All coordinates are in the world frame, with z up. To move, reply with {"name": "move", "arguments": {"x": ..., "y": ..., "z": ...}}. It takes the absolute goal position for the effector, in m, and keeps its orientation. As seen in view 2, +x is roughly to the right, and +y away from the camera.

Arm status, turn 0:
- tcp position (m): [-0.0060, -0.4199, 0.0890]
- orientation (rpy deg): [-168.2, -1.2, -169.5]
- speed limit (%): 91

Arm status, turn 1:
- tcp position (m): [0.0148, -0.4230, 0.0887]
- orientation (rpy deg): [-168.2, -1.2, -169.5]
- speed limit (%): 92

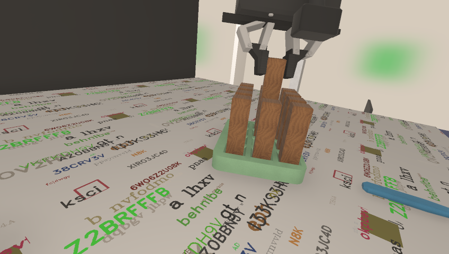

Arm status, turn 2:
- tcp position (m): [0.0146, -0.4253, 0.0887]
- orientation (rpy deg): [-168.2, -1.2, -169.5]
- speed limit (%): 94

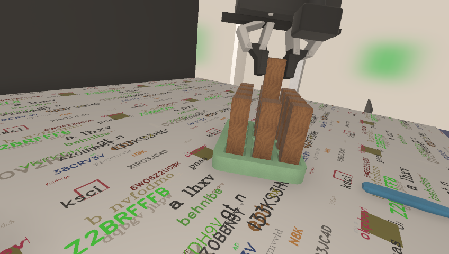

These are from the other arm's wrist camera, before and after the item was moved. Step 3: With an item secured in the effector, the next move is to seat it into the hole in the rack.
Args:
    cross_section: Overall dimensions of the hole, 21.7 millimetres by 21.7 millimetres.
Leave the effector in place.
{"name": "move", "arguments": {"x": 0.0146, "y": -0.4253, "z": 0.0887}}

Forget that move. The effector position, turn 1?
[0.0148, -0.4230, 0.0887]
